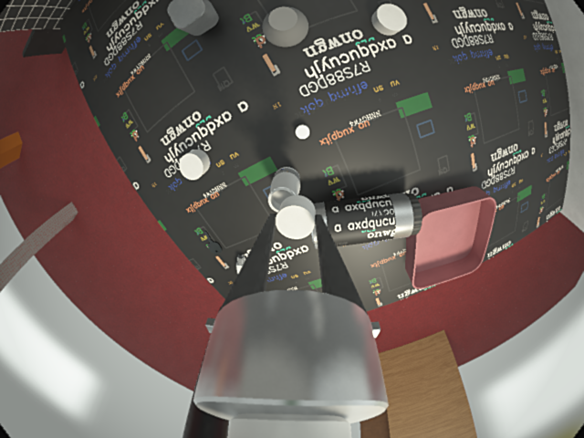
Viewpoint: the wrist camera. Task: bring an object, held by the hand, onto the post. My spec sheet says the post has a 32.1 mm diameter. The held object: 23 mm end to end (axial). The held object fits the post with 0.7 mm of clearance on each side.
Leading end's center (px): (297, 211)
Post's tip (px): (282, 200)
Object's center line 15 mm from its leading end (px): (295, 218)
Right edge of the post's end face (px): (296, 202)
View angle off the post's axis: 27°
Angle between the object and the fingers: 6°
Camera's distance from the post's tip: 24.4 cm
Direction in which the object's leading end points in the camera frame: [0.13, -0.51, 0.85]
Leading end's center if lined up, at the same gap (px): (281, 207)
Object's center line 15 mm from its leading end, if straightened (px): (296, 218)
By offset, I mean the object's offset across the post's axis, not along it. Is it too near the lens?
No
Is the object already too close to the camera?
No
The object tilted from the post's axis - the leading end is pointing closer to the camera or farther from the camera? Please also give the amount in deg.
1° closer
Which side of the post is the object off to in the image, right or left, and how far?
Right, 17.5 mm
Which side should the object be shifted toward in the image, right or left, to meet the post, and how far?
Left, 17.5 mm
